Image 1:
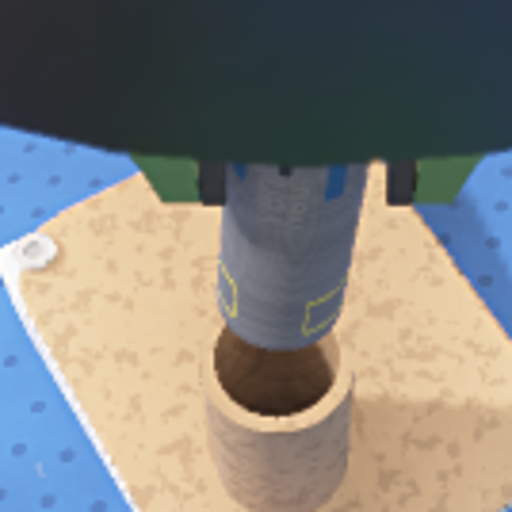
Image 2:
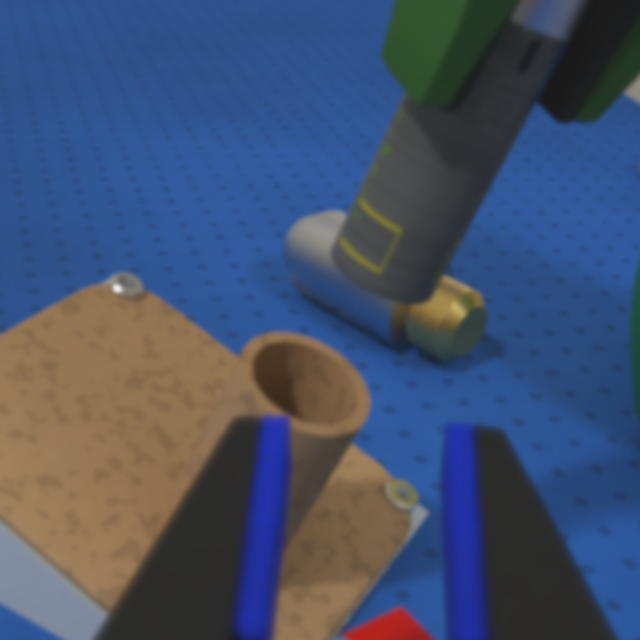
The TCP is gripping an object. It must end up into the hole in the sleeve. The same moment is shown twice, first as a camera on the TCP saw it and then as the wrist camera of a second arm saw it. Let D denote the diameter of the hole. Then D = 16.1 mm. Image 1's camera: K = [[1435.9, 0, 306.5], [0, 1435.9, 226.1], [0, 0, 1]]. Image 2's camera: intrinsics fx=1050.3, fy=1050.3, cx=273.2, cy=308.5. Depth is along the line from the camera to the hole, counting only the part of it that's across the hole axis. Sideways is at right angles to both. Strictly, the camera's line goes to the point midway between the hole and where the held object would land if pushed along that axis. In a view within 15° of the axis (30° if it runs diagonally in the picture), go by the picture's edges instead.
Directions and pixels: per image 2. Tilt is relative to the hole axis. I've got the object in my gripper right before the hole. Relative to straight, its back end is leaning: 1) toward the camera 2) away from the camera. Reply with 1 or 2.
2

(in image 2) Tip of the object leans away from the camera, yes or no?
No

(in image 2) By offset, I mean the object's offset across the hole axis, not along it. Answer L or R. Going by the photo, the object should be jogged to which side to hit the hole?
L

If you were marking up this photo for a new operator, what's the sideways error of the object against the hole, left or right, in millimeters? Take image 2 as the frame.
Right, 2 mm

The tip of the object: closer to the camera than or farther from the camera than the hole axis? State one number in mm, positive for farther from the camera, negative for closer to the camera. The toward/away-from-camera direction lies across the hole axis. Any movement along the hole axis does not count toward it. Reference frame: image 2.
-1
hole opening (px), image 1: (276, 357)
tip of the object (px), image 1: (279, 297)
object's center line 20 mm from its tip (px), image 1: (293, 190)
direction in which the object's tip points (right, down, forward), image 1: [-0.08, 0.58, 0.81]
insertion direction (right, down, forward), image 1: [0.00, 0.46, 0.89]
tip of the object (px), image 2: (380, 274)
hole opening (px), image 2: (305, 381)
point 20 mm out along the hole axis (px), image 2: (363, 276)
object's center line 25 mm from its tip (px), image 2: (468, 98)
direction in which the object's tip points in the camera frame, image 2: [-0.37, 0.81, 0.45]
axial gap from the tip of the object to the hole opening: 22 mm
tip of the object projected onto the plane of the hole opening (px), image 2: (315, 390)
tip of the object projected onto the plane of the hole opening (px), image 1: (282, 370)

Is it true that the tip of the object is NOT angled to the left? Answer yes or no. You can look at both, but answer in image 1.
no

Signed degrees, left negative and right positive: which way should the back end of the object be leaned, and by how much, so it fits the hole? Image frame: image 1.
-5°
